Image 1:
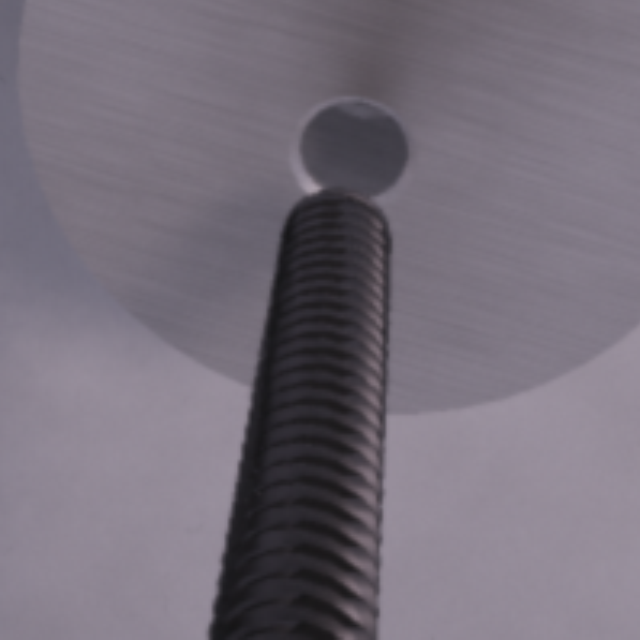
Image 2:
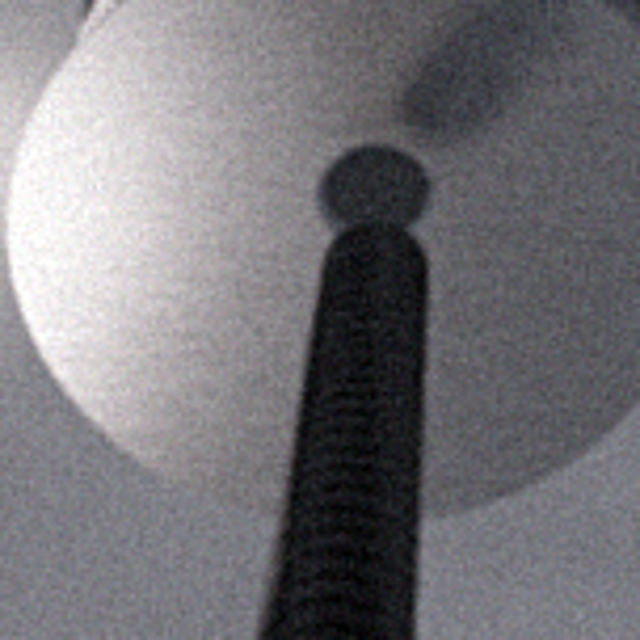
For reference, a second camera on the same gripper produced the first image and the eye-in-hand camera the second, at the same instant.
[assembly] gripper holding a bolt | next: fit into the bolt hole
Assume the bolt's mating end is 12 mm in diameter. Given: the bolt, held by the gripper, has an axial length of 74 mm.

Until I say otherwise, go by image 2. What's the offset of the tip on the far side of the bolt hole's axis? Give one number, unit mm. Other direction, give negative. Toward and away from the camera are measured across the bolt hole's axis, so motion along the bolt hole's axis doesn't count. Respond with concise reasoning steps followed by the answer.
Image 2: tip at [376, 265], bolt hole at [377, 196]
Image 1: tip at [337, 233], bolt hole at [353, 155]
Let g be the gap along the axis, d the offset away from image 2's camera, and s the offset to the right in image 2
s ≈ 0.0 mm
In image 2 it looks 7.2 mm out along the axis: 0.53 g + 0.85 d = 7.2
In image 1 it looks 8.3 mm out along the axis: 0.48 g - 0.87 d - 0.05 s = 8.3
Solving: g = 15.3 mm, d = -1.1 mm
Answer: -1.1
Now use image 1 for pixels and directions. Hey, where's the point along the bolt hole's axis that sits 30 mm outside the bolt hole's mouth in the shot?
[322, 307]
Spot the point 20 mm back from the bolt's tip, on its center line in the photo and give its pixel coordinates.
[323, 357]
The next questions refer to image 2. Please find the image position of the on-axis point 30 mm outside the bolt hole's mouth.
[374, 362]
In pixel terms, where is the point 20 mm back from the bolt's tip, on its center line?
[362, 390]
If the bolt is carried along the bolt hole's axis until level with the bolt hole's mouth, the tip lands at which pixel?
[377, 189]
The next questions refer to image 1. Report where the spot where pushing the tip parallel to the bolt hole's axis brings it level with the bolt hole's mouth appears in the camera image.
[351, 162]
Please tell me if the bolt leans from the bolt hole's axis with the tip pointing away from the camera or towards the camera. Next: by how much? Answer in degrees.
1° towards
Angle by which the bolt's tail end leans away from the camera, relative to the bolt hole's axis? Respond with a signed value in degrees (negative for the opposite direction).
1
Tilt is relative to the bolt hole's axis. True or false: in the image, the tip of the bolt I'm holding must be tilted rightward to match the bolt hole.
True
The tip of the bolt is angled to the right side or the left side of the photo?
It is angled to the left side.
